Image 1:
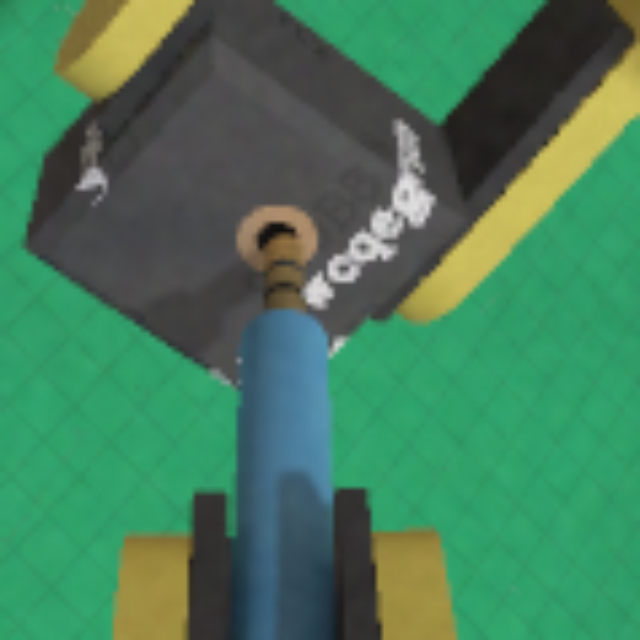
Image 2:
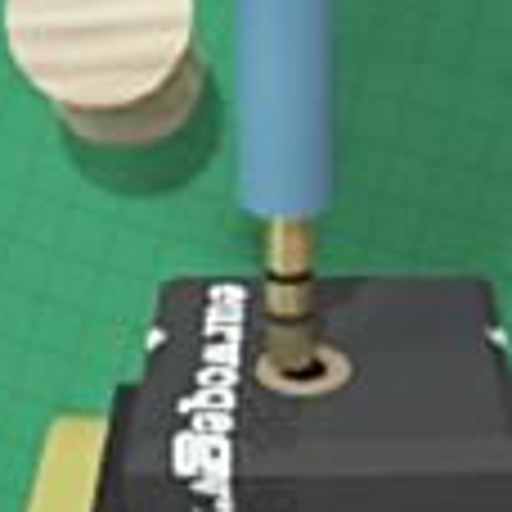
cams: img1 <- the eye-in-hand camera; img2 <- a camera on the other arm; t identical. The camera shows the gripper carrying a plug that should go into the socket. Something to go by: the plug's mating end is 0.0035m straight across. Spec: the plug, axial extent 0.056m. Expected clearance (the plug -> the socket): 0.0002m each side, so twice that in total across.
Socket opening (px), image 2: [303, 369]
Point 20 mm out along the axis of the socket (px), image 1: [280, 374]
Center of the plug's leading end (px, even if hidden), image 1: [284, 249]
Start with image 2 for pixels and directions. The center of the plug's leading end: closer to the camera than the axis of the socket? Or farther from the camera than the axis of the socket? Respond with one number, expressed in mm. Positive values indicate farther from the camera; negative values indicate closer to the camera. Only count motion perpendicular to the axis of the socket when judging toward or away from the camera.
0.2
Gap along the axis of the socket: 0.4 mm
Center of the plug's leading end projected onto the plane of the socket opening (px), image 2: [290, 367]
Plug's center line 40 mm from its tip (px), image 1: [282, 568]
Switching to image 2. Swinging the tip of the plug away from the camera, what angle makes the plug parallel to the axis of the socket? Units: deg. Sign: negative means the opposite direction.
2
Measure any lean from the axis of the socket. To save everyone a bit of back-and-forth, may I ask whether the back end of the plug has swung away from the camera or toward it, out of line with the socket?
Away
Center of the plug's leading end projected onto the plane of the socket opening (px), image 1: [284, 246]
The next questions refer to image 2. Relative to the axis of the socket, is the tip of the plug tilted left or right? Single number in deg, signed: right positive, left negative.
0
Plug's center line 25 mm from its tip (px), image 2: [285, 53]
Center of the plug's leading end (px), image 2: [290, 363]
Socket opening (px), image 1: [277, 239]
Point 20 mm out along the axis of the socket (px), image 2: [299, 130]
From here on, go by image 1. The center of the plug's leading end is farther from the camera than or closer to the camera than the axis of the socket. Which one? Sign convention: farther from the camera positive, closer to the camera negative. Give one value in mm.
0.8
